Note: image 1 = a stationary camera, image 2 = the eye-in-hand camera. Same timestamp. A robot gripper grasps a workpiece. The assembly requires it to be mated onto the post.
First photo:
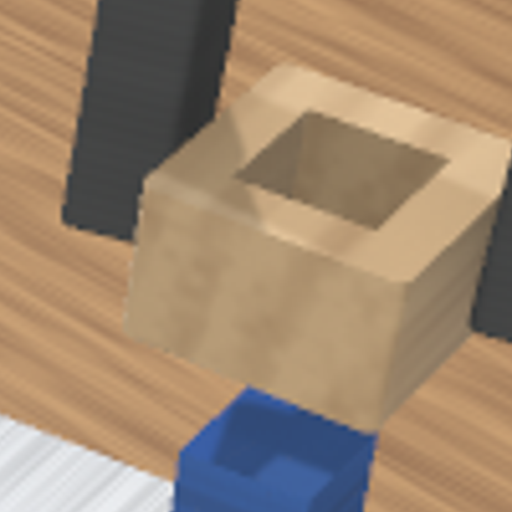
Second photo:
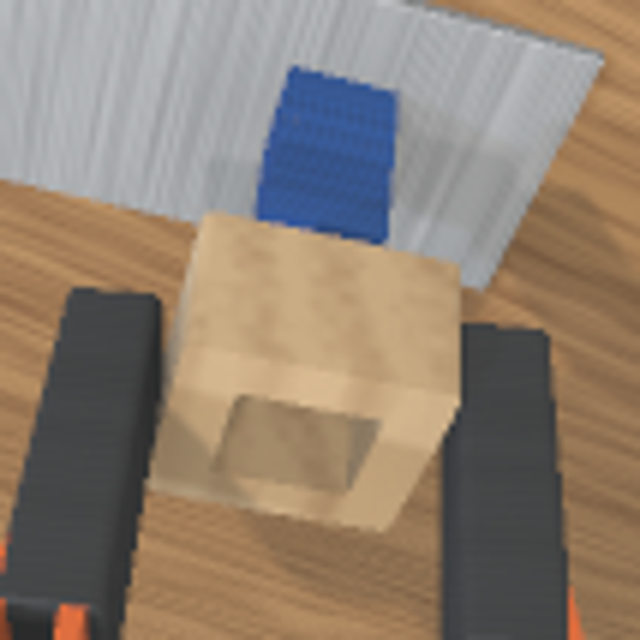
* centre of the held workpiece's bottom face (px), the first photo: [311, 318]
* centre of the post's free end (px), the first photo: [279, 441]
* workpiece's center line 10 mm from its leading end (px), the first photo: [328, 234]
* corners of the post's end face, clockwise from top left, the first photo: [179, 450], [249, 384], [378, 432], [310, 501]
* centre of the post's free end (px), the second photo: [312, 265]
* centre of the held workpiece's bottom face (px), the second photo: [305, 314]
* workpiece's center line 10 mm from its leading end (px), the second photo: [299, 388]
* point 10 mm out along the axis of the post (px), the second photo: [304, 329]
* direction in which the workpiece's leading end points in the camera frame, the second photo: [0.01, -0.79, 0.61]
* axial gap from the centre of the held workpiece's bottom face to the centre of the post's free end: 11.9 mm
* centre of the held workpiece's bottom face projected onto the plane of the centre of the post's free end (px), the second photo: [314, 236]
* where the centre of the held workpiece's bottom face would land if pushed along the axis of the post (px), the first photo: [294, 416]
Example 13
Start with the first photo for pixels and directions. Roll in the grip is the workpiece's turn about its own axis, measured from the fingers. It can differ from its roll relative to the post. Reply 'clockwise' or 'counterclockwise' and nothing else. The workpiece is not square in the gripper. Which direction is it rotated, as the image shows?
clockwise
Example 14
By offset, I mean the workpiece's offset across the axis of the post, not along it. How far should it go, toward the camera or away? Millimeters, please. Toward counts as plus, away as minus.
+4.8 mm
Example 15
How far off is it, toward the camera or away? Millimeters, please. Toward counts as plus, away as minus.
-4.8 mm
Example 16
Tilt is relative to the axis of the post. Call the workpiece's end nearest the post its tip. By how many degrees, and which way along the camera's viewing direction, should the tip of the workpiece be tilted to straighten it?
2° toward the camera
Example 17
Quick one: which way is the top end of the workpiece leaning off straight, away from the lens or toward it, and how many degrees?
Toward the lens, 2°
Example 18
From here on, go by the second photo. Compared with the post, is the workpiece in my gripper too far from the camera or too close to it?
It's too close to the camera.
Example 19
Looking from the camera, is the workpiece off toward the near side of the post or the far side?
Near side
